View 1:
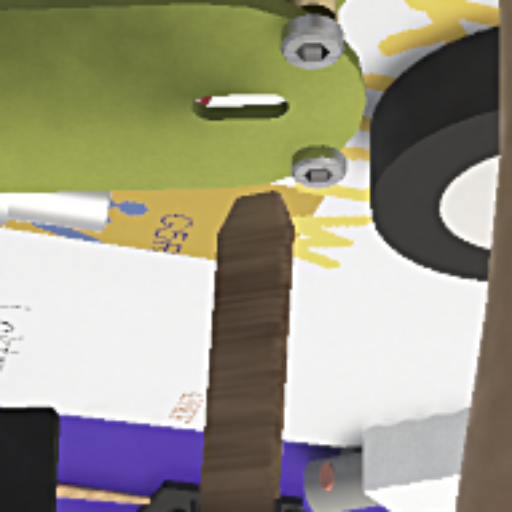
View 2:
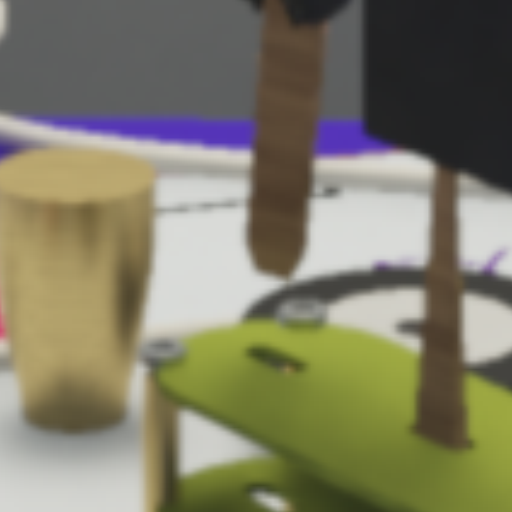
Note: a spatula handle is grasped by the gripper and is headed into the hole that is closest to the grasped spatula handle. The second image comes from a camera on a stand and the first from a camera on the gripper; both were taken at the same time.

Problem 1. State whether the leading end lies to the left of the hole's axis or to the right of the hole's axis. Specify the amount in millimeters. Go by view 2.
left, 0.5 mm
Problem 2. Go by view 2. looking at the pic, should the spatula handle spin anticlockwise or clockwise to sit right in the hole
clockwise
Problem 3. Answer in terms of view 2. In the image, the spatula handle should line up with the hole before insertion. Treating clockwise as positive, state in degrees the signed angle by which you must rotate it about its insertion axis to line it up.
+23°
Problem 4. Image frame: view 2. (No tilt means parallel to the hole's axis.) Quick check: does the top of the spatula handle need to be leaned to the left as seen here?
Yes.
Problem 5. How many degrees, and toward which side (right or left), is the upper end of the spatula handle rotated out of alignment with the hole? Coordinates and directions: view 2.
4° to the right
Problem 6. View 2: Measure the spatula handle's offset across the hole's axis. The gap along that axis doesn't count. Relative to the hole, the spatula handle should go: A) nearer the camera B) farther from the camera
A
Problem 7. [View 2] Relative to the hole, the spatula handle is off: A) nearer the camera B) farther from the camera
B
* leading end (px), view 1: (258, 197)
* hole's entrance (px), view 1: (240, 107)
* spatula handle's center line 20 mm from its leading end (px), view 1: (247, 370)
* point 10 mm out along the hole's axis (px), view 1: (238, 187)
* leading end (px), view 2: (273, 275)
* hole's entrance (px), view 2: (275, 358)
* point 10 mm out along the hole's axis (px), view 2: (276, 286)
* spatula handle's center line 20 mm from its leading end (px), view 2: (285, 129)
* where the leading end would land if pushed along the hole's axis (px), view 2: (272, 352)
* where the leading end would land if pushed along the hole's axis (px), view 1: (259, 112)
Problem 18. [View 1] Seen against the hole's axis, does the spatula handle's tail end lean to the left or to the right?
left
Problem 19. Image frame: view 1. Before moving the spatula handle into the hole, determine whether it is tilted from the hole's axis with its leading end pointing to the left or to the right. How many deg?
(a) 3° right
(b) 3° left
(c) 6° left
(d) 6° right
a
